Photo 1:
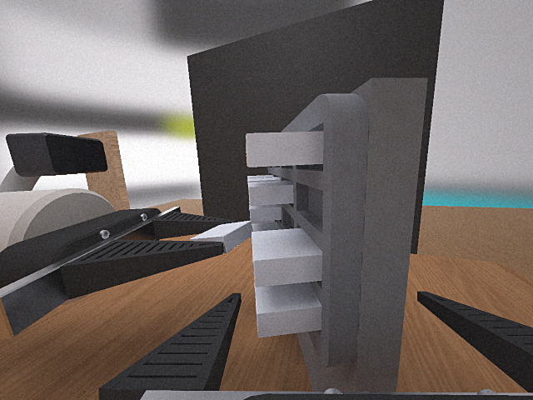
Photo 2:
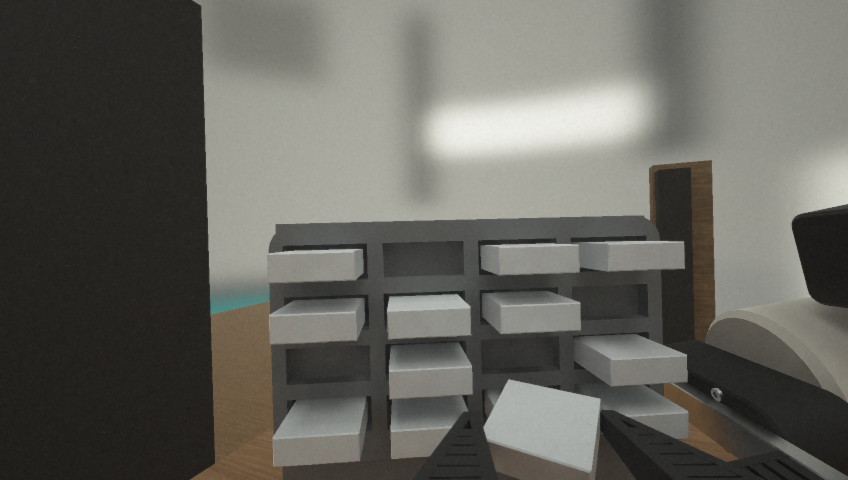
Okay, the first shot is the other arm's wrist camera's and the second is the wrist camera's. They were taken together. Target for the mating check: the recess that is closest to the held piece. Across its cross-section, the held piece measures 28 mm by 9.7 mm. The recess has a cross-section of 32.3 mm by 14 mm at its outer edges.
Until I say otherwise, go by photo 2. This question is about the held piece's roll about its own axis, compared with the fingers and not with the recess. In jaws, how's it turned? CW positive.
-5°
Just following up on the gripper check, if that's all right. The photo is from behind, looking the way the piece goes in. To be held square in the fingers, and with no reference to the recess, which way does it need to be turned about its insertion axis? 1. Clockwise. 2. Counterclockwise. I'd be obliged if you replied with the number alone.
1
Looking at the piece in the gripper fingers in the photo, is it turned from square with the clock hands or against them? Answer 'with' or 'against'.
against
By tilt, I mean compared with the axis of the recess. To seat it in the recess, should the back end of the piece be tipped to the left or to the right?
right
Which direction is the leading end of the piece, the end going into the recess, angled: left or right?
right
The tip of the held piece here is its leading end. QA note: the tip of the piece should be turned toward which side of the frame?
Left
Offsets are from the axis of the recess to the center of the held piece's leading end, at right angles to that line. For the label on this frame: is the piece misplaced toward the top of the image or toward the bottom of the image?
Bottom
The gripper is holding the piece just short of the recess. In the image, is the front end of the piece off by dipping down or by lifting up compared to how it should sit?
up
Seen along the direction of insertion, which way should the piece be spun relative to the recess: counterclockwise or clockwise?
It should be spun clockwise.
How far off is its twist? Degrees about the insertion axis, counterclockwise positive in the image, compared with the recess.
+2
